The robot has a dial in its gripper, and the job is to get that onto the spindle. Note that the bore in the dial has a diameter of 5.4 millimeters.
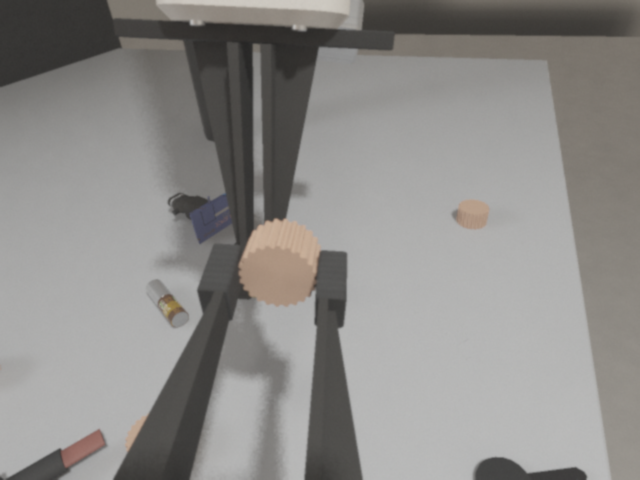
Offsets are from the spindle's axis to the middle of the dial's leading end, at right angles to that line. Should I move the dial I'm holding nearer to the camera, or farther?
I should move it farther.
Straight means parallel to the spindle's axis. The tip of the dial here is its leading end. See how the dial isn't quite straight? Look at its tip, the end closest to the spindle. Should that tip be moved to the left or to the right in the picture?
Left
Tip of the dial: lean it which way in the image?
Left
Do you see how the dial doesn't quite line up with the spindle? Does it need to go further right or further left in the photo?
It needs to go further left.
